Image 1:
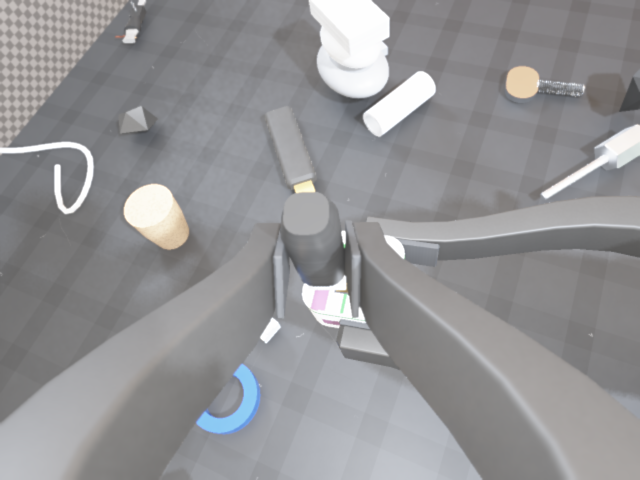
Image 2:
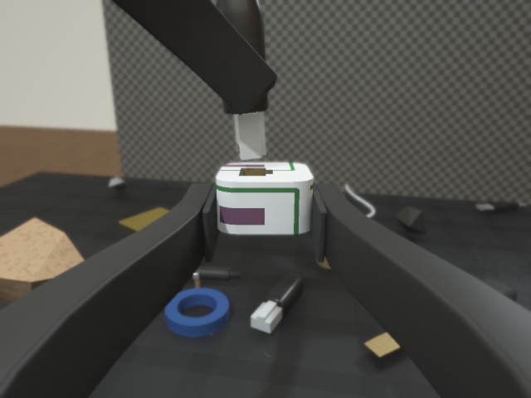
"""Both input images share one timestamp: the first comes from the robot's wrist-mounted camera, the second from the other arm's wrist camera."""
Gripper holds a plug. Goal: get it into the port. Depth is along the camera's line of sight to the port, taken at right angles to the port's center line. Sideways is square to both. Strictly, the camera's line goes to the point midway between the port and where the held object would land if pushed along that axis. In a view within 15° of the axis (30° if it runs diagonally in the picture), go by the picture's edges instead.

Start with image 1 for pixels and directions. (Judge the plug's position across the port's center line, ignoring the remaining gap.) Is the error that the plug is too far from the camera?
Yes
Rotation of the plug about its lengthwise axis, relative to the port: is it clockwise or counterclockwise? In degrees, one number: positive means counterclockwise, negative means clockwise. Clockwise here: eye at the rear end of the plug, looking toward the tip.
10.6
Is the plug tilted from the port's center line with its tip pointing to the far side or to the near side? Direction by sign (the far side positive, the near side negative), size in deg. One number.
6.6
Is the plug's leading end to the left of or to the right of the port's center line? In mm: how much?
left, 7.9 mm
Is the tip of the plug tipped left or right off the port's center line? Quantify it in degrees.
left, 3.6°
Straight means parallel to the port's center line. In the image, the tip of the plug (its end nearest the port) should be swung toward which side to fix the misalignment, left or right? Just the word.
right
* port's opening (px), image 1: (356, 283)
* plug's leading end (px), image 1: (327, 279)
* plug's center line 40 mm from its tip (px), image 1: (310, 228)
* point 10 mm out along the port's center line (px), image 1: (351, 271)
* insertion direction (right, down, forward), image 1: [0.21, 0.46, 0.86]
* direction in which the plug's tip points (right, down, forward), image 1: [0.12, 0.39, 0.91]
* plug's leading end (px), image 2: (248, 155)
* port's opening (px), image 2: (252, 171)
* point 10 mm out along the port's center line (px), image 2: (252, 140)
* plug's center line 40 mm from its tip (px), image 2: (238, 25)
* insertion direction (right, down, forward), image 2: [0.00, 0.96, 0.26]
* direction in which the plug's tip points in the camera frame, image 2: [0.06, 0.93, 0.37]
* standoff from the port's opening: 4.0 mm
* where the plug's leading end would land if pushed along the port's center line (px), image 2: (249, 166)
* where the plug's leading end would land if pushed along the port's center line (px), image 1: (329, 284)
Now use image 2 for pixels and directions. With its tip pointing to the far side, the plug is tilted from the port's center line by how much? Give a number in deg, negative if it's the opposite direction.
6.6
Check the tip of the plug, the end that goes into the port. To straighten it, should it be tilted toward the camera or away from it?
Toward the camera
